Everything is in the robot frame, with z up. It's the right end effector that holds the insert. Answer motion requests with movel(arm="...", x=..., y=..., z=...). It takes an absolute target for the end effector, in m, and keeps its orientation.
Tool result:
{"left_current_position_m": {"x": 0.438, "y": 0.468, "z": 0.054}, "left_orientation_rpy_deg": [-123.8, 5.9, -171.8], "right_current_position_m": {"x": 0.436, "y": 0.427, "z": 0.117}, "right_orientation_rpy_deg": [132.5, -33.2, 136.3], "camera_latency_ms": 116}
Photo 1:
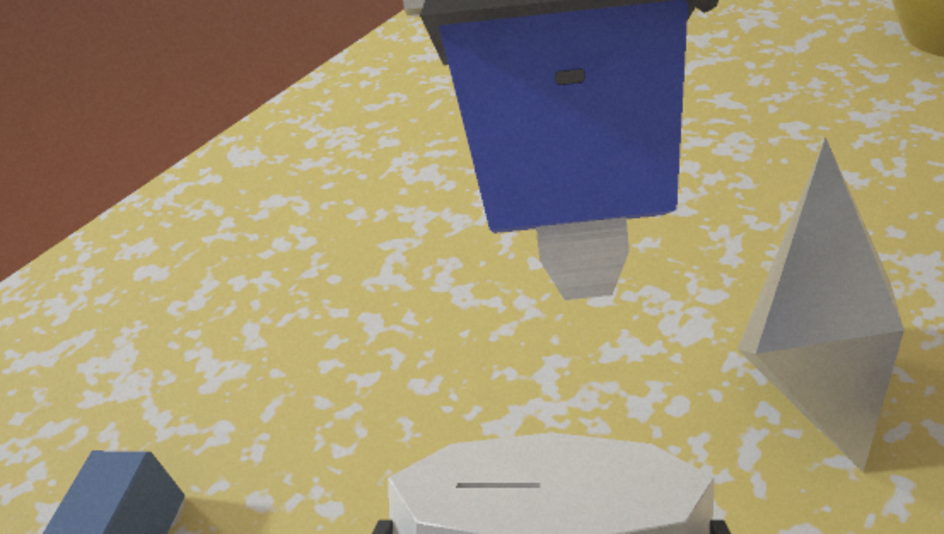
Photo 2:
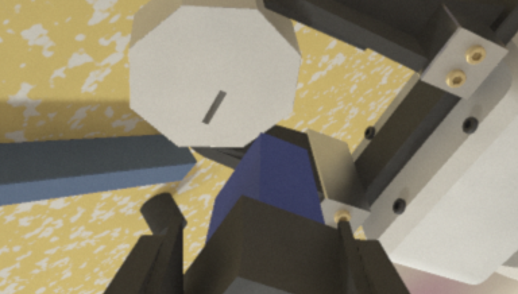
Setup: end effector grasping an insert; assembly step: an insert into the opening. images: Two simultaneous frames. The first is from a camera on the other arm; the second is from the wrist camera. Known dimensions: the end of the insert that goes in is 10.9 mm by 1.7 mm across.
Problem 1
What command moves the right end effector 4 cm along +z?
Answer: movel(arm="right", x=0.436, y=0.427, z=0.157)
